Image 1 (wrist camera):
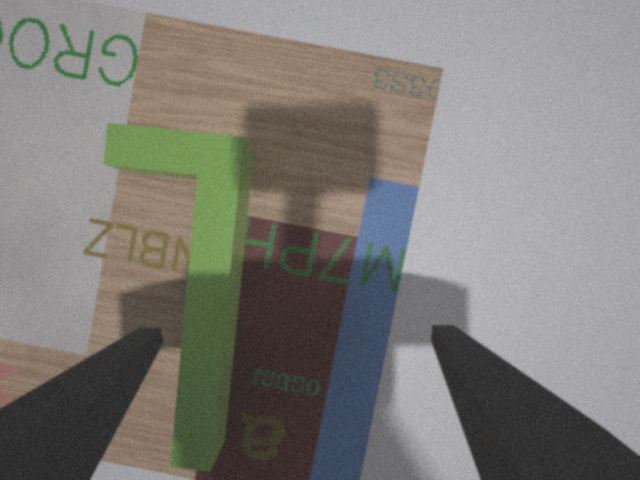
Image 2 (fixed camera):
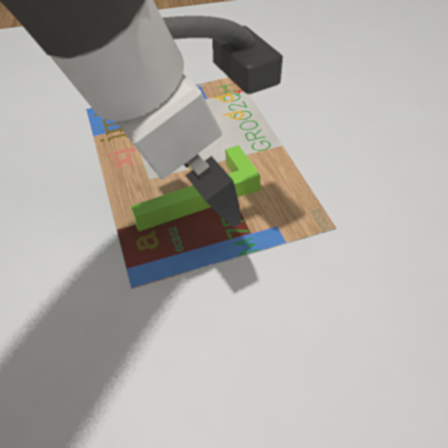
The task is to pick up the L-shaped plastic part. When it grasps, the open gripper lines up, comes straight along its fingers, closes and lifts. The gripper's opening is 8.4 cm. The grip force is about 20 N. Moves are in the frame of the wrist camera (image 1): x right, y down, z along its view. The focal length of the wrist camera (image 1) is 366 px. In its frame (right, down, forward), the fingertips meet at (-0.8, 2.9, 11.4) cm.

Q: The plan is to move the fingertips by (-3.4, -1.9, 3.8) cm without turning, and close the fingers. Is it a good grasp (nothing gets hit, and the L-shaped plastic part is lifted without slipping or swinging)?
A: Yes.

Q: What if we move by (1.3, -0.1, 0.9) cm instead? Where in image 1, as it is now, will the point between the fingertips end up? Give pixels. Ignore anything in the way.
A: (336, 323)

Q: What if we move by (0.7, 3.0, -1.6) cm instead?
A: (319, 459)
